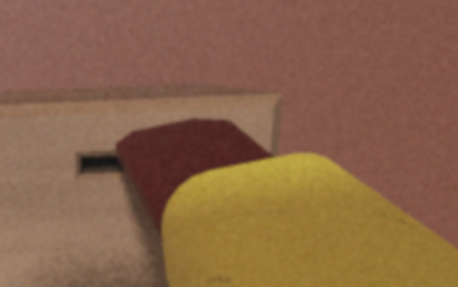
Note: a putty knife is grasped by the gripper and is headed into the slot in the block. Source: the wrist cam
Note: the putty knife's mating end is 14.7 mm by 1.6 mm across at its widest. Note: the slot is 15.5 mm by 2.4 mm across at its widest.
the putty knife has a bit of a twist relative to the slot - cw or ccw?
ccw
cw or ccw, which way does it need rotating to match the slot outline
cw
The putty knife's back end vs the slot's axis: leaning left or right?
left
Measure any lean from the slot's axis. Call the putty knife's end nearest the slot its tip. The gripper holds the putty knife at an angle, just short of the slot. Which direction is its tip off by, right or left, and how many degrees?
Right, 3.1 degrees
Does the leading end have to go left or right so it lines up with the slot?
left
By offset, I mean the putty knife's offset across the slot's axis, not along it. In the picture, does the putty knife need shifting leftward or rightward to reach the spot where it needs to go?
It needs shifting leftward.
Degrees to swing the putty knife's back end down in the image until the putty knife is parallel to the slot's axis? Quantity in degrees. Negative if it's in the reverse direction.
-5.7
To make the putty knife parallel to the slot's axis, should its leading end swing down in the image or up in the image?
down
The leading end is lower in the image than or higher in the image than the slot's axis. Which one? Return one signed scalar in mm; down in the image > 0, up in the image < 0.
-5
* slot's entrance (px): x=136, y=163
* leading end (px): x=163, y=127
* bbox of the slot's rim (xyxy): [80, 152, 191, 175]
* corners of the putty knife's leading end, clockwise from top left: x=132, y=130, x=194, y=118, x=194, y=124, x=133, y=136
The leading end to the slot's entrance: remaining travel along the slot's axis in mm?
Can't tell exactly when looking along the axis: roughly 0 to 14 mm. A side view would help.
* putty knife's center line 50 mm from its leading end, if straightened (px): x=280, y=166
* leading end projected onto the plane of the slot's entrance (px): x=159, y=126
